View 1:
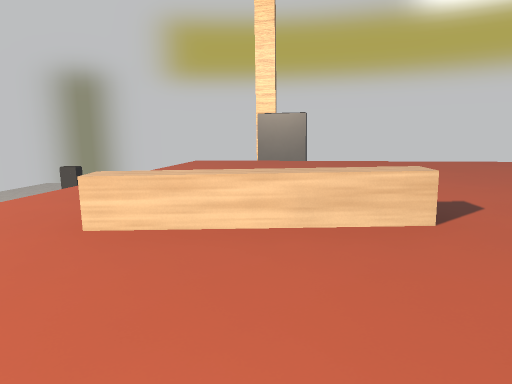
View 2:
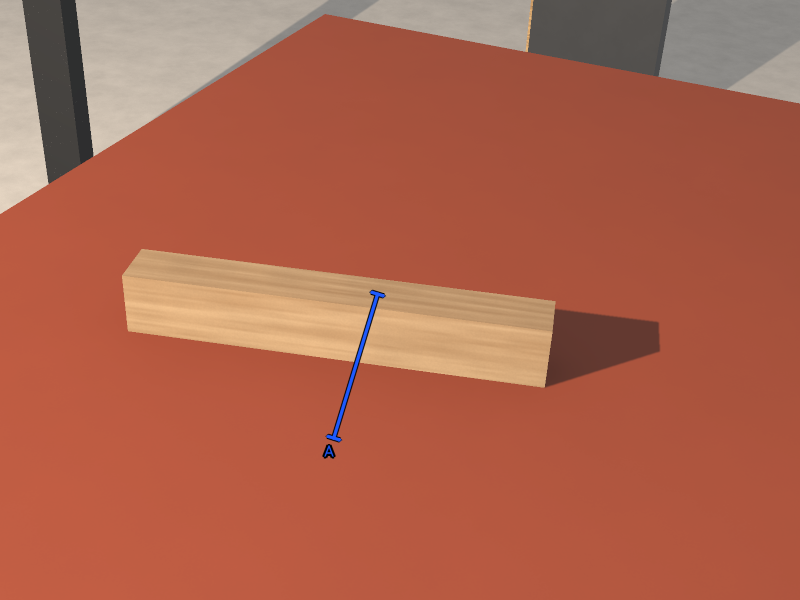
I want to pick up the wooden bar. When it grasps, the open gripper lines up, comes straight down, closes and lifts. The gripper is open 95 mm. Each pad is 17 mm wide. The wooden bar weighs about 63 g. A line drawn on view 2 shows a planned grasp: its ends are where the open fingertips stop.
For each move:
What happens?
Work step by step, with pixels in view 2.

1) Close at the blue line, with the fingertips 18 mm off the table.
Open fingertips: (333, 438) and (377, 294)
Way in: clear.
The fingers overlap it by 9 mm from their tips.
Width at the pads: 26 mm
Once gripped, the pads press on it head-on.
Weight: about 63 g
Center of mass: (337, 316), 15 mm horizontally from the middle of where it's gripped
The pads can hold that.
Answer: It's held firmly, and lifts cleanly.
